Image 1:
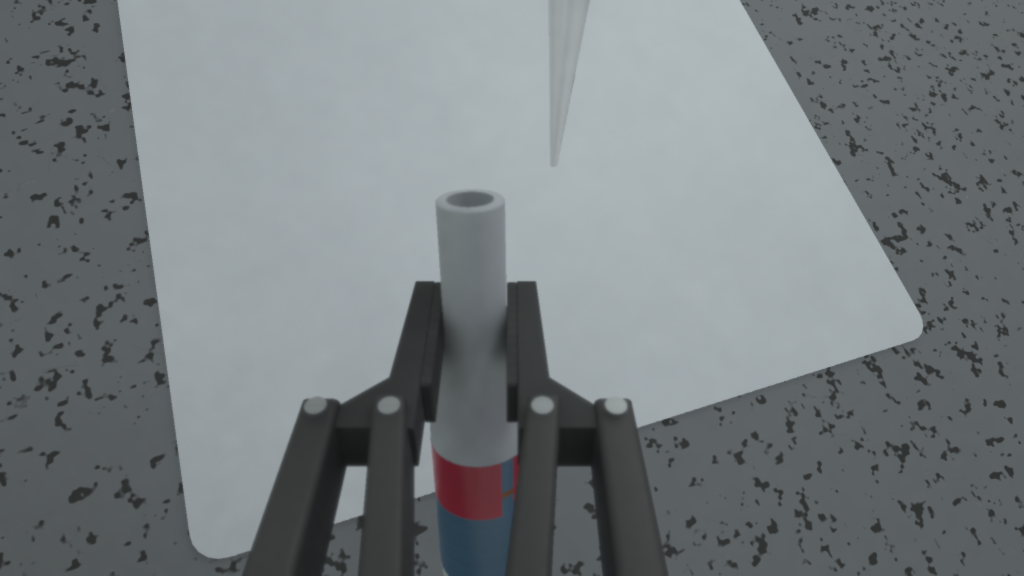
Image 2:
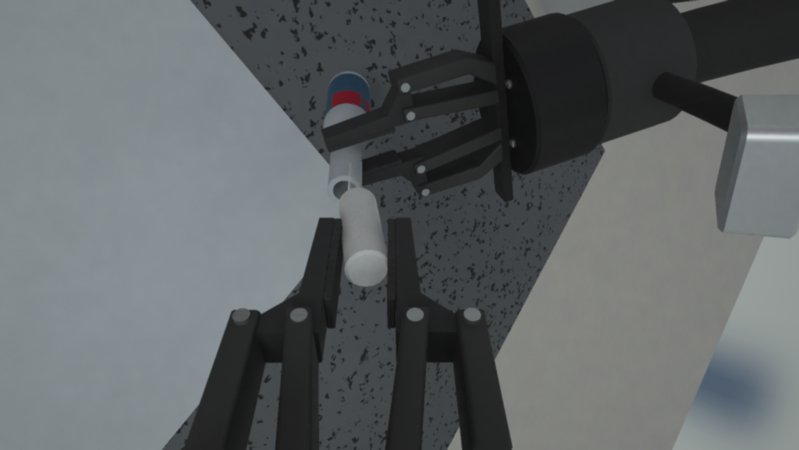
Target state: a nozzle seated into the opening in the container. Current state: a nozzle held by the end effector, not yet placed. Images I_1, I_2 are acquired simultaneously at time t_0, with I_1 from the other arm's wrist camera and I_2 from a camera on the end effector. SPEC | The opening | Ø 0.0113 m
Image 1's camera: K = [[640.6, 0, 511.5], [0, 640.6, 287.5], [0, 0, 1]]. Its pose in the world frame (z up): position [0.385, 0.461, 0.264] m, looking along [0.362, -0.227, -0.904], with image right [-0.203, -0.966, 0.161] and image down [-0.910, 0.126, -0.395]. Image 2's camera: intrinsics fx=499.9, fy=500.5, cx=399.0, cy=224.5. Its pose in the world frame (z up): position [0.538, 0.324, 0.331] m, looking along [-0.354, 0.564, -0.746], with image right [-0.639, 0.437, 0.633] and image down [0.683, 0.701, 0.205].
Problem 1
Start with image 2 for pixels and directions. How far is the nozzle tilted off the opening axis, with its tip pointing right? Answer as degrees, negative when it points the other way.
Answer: -4
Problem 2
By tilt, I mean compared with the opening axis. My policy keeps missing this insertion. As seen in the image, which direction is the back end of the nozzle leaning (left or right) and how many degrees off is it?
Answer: Right, 4 degrees
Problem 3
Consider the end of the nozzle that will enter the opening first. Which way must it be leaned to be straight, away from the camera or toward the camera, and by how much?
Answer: Toward the camera, 5°
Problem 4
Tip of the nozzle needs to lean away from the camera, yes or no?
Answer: No
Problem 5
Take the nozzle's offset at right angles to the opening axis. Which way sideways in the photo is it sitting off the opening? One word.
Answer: right
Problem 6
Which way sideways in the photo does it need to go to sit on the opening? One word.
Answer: left
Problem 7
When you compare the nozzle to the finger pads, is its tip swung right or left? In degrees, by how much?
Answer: left, 8 deg
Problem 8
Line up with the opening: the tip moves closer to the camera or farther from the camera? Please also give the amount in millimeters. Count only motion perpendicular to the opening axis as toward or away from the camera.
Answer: farther, 20 mm
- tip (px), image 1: [553, 165]
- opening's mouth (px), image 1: [470, 199]
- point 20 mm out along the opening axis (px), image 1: [466, 112]
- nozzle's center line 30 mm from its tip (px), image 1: [567, 16]
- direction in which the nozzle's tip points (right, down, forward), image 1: [-0.05, 0.84, 0.53]
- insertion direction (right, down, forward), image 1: [0.01, 0.89, 0.45]
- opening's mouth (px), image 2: [344, 190]
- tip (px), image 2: [351, 164]
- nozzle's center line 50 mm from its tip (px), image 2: [361, 225]
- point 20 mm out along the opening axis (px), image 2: [343, 215]
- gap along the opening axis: 10 mm
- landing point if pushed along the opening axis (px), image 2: [351, 152]
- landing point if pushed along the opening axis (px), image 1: [552, 210]
